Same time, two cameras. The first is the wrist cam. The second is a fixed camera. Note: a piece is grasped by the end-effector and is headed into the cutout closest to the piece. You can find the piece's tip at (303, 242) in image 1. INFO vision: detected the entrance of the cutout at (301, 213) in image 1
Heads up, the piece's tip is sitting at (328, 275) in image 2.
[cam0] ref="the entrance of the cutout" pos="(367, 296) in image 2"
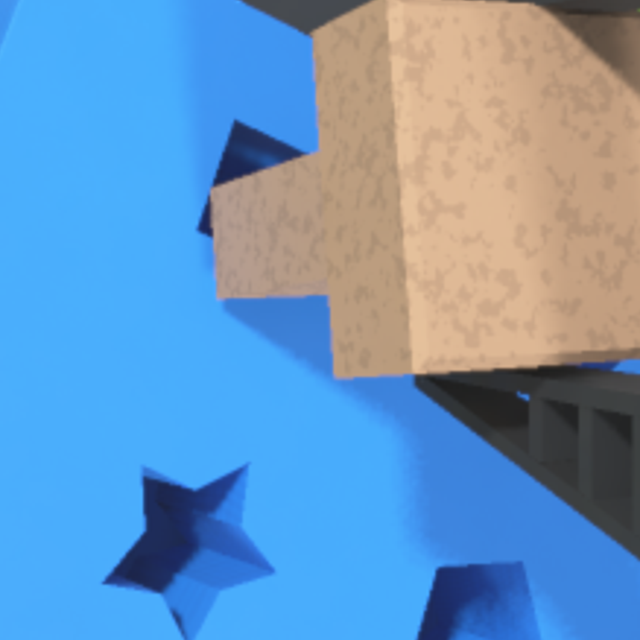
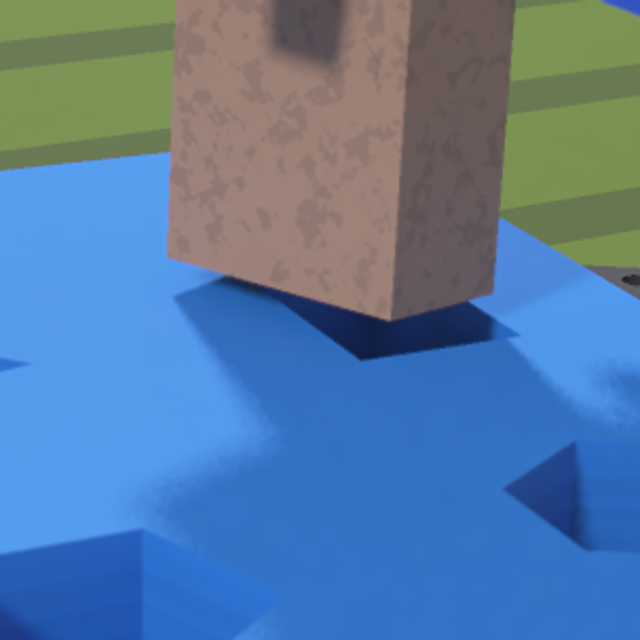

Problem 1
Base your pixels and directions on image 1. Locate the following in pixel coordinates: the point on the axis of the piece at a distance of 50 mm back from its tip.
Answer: (560, 180)

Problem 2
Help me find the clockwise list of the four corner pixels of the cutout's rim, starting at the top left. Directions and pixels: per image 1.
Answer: (234, 118), (399, 196), (366, 304), (195, 231)

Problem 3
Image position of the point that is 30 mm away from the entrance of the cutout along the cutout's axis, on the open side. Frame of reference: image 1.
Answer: (446, 200)

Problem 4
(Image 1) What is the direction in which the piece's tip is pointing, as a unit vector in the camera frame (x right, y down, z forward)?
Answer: [-0.45, 0.13, 0.88]

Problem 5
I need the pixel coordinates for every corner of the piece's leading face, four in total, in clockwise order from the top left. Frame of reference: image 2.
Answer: (166, 257), (273, 234), (493, 293), (390, 320)

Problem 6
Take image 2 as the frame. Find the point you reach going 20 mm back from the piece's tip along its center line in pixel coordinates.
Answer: (343, 18)

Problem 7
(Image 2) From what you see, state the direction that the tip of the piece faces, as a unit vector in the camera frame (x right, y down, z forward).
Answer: [-0.08, 0.94, 0.32]

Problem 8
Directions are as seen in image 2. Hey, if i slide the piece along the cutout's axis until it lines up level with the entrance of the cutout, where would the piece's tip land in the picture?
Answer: (327, 303)

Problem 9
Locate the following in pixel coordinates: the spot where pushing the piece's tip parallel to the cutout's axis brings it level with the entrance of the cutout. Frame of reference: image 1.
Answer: (293, 242)

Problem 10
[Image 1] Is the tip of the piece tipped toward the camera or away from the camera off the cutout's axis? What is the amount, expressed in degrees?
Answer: Away, 2.1°

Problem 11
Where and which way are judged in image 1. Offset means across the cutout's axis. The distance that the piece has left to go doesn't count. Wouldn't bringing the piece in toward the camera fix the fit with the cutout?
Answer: No

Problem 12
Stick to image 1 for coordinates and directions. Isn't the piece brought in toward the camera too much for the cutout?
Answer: Yes

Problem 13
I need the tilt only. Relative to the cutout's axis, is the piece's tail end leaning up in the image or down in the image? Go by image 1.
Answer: Up

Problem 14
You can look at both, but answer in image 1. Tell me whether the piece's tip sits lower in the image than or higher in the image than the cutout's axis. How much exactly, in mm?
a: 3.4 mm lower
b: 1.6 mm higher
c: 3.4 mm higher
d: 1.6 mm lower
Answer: a

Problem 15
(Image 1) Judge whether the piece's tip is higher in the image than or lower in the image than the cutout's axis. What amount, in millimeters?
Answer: Lower, 3.4 mm

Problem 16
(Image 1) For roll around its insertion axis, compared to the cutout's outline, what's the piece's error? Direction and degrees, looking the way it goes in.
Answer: Counterclockwise 21.9°

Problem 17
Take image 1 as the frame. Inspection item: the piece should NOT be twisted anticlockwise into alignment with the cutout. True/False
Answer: True
